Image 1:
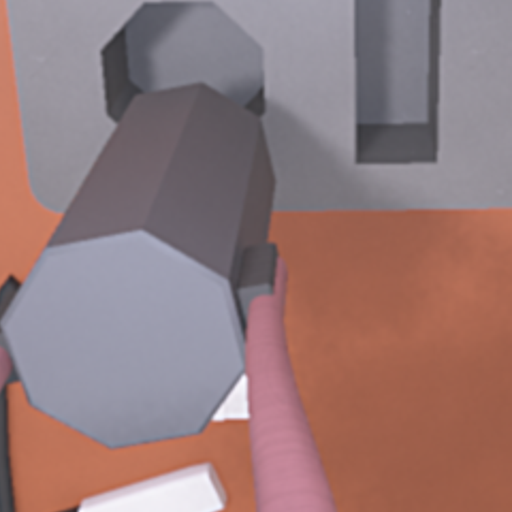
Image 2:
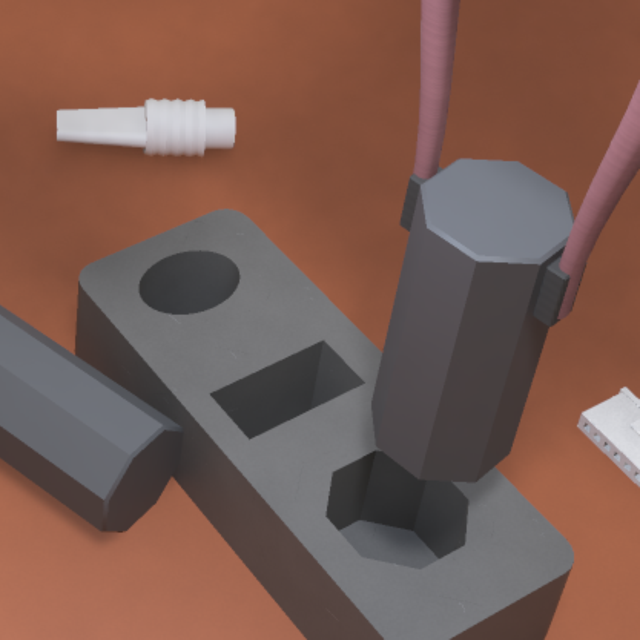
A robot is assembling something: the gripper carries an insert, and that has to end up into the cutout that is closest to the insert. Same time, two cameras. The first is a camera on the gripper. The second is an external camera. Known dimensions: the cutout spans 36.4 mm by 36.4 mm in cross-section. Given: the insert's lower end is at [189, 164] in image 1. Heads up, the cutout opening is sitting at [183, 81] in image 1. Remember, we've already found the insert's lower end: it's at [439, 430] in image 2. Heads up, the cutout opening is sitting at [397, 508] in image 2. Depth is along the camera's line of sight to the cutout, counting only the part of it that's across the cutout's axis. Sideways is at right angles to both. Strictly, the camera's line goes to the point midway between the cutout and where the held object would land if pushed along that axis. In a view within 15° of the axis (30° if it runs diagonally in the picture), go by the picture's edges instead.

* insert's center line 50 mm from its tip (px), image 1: [155, 261]
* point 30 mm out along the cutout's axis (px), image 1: [165, 121]
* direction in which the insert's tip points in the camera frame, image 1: [0.01, -0.38, 0.92]
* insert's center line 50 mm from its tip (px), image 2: [474, 298]
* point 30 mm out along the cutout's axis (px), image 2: [416, 435]
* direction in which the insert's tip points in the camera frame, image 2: [-0.02, 0.74, 0.68]
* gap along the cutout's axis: 21.1 mm
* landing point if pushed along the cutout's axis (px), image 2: [425, 481]
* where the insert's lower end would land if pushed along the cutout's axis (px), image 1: [200, 133]

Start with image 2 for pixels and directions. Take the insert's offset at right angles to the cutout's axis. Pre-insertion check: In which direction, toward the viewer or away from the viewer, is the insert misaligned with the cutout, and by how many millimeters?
Away from the viewer, 11.5 mm

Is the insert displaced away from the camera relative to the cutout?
Yes
